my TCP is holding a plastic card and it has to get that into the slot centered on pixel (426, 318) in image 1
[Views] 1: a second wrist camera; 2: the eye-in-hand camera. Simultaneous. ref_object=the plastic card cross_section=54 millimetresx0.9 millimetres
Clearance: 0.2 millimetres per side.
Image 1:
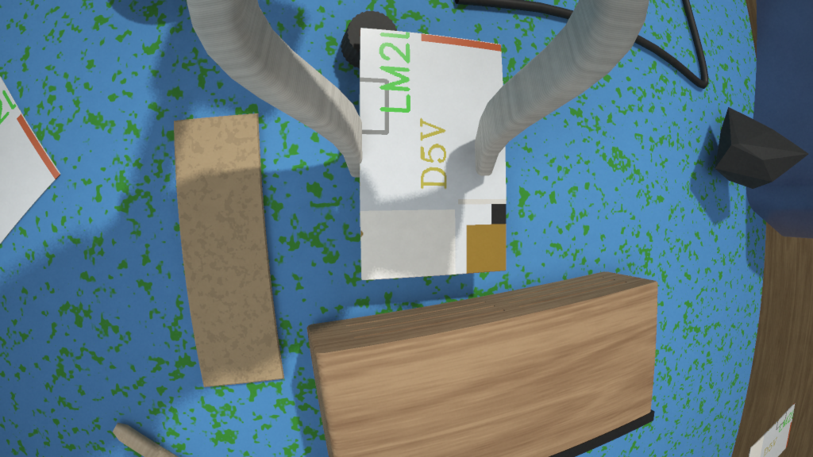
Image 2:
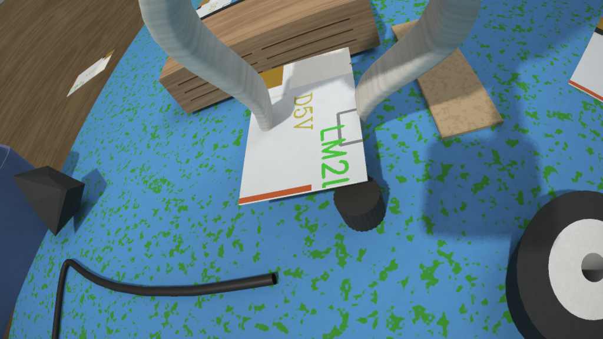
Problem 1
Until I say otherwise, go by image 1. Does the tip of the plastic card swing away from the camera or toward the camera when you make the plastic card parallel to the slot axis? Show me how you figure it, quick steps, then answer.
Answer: If it were straight, the plastic card would be seen about 79° from end-on
It's seen about 81° from end-on
Its tail end leans 81 - 79 = 2° away from the camera, so its tip points toward the camera
Answer: away
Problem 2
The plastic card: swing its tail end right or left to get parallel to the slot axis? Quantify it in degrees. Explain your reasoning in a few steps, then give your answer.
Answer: Tip at (437, 275)
50 mm back along its center line: (436, 131)
If it were straight, that would be at (425, 131)
The difference has a component of 11.3 px right
At about 2.89 px/mm, that's 11.3 / 2.89 = 3.9 mm
Its tail end leans asin(3.9 / 50) = 4° that way, so its tip points left
Answer: 4° left
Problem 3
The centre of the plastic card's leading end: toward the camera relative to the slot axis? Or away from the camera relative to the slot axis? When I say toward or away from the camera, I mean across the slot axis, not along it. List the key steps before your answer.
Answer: Image 1: tip at (437, 275), slot at (426, 318)
Image 2: tip at (301, 60), slot at (309, 43)
Let g be the gap along the axis, d the offset away from image 1's camera, and s the offset to the right in image 1
s ≈ 5.4 mm
In image 1 it looks 14.7 mm out along the axis: 0.96 g + 0.28 d = 14.7
In image 2 it looks 8.6 mm out along the axis: 0.53 g + 0.84 d - 0.1 s = 8.6
Solving: g = 14.9 mm, d = 1.5 mm
Answer: away
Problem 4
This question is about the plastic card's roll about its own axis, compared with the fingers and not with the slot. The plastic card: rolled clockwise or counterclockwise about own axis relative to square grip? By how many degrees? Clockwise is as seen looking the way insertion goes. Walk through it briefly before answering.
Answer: Across its tip, its midline runs from (365, 279) to (502, 270)
Square in the fingers, that would run from (364, 275) to (510, 274)
So it's rolled about 19° counterclockwise
Answer: 19° counterclockwise
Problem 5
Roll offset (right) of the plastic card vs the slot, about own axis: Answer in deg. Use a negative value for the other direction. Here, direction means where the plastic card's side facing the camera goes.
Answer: 0
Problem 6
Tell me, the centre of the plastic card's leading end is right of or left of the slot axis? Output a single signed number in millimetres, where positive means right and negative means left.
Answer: 5.4
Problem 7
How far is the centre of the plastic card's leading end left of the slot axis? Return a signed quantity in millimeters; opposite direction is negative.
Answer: -5.4
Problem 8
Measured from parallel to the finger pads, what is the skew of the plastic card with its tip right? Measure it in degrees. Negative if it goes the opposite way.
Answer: 0
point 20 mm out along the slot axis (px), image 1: (421, 263)
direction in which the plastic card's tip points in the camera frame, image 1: [0.01, 1.00, 0.05]
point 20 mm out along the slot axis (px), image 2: (312, 62)
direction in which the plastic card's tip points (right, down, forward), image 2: [0.01, -0.81, 0.58]
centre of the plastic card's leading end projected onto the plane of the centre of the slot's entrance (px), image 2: (300, 46)
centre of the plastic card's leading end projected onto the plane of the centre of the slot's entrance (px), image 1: (441, 316)
